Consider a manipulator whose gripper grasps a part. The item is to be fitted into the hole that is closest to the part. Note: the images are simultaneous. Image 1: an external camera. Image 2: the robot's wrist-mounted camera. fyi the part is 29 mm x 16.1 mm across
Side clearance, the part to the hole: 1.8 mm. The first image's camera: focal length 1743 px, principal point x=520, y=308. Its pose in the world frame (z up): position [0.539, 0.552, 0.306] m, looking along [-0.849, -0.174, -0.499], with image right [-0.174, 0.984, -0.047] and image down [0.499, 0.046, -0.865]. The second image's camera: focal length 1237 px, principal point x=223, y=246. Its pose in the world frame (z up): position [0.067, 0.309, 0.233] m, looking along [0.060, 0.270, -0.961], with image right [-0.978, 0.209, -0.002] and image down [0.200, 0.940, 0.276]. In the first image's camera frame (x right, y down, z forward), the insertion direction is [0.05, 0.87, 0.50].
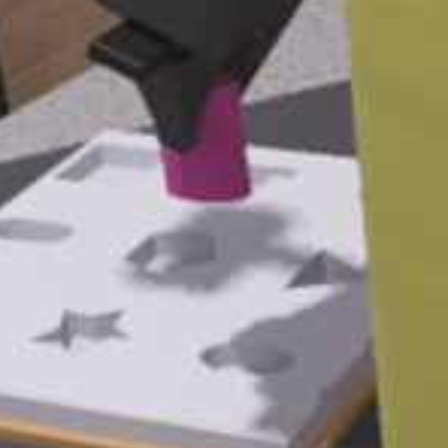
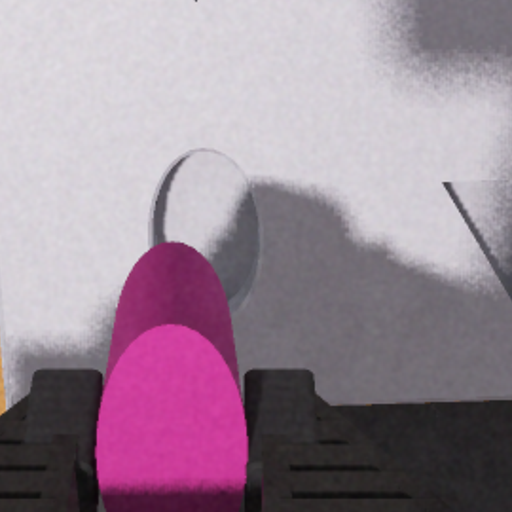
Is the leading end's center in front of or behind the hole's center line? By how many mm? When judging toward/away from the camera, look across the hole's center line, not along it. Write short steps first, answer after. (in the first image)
The first image: leading end at x=209, y=191, hole at x=246, y=356
The second image: leading end at x=173, y=345, hole at x=205, y=239
Let g be the gap along the axis, d the offset away from the first image's camera, and s the offset to the right in the first image
s ≈ -3.8 mm
In the first image it looks 51.4 mm out along the axis: 0.86 g + 0.51 d = 51.4
In the second image it looks -3.5 mm across the axis (right is positive): 0.79 d + 0.61 s = -3.5
Solving: g = 60.7 mm, d = -1.5 mm
Answer: In front, 1.5 mm
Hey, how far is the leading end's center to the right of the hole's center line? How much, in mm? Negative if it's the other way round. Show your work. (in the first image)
Leading end at x=209, y=191, hole at x=246, y=356
Gap along the axis ≈ 60.7 mm
Pushed straight in, it lands at x=235, y=361
Its miss has a component of 11.9 px to the left
Scale that way ≈ 3.14 px/mm
Offset = 11.9 / 3.14 = 3.8 mm
Answer: -3.8
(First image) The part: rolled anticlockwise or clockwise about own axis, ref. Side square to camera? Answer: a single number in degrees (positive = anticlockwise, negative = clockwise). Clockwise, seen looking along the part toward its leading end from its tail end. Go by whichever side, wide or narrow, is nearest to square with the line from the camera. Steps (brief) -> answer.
Across its leading end, its midline runs from x=169, y=187 to x=249, y=196
Square to the camera, that would run from x=162, y=198 to x=256, y=185
So it's rolled about 35° clockwise
Answer: -35
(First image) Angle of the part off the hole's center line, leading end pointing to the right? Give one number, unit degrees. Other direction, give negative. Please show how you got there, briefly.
Leading end at x=209, y=191
10 mm back along its center line: x=204, y=161
If it were straight, that would be at x=204, y=162
The difference has a component of 0.2 px to the left
At about 3.36 px/mm, that's 0.2 / 3.36 = 0.1 mm
Its tail end leans asin(0.1 / 10) = 1° that way, so its leading end points to the right
Answer: 1
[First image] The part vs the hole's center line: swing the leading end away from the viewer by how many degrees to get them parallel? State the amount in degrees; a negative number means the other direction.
3
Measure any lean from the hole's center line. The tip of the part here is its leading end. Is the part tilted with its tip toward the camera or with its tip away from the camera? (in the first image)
It's tilted 3° with its tip toward the camera.
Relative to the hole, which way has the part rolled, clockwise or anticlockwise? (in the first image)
Clockwise
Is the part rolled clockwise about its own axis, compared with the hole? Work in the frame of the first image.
Yes
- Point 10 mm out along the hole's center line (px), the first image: x=242, y=330
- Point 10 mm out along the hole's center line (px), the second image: x=205, y=255
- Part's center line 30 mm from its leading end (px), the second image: x=172, y=432
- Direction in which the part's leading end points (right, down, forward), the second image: [-0.04, -0.24, 0.97]
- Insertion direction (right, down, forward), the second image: [0.00, -0.28, 0.96]
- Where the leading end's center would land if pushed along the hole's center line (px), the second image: x=187, y=227
